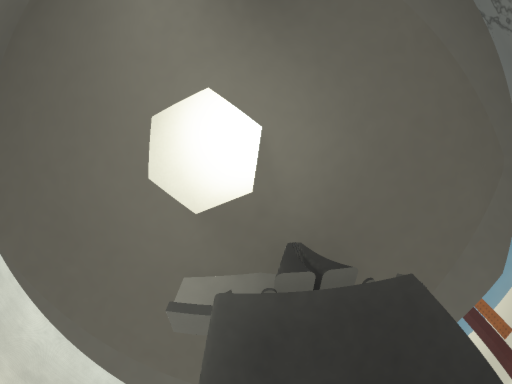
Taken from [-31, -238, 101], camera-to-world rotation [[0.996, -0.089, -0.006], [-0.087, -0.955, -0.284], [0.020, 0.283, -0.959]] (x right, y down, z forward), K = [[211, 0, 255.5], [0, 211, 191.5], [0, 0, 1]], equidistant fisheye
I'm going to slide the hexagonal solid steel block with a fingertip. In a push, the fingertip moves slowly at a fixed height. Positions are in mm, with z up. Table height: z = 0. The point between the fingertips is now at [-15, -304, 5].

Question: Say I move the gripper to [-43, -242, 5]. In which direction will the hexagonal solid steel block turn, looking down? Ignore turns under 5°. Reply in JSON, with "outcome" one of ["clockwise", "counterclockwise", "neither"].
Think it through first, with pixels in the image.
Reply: The push goes from [292, 254] to [227, 142].
In the image, it goes mostly up.
The center of mass is at [207, 149]. Projected to the push's height, it's at [211, 147].
The push's line passes right of the center of mass.
Pushing up, right of the center of mass, turns it counterclockwise.
Answer: {"outcome": "counterclockwise"}
